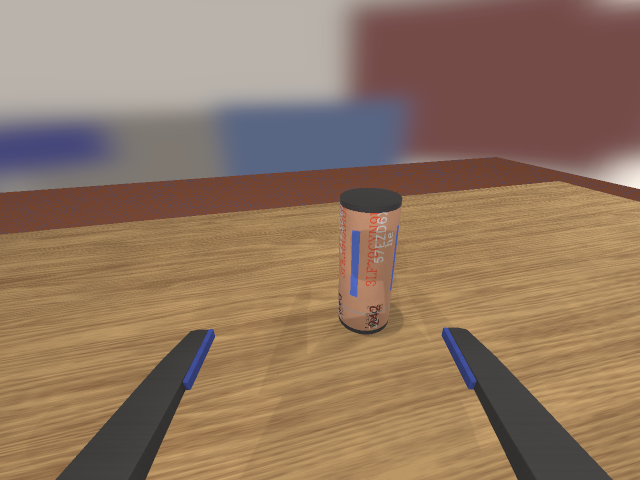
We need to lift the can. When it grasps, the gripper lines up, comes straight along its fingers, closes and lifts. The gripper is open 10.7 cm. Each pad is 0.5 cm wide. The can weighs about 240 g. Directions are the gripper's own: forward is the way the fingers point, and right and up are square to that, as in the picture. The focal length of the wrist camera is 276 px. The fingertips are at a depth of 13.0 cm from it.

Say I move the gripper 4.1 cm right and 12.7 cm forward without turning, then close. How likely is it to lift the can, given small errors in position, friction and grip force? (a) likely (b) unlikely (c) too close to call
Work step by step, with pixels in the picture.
Open fingertips: [311, 224] and [433, 222]
Their height above the table: 11.1 cm
Way in: clear.
The fingers overlap it by 2.1 cm from their tips.
Width at the pads: 5.0 cm
Once gripped, the pads press on it about 15° from head-on.
Weight: about 240 g
Center of mass: [366, 262]
The pads can hold that.
Answer: a
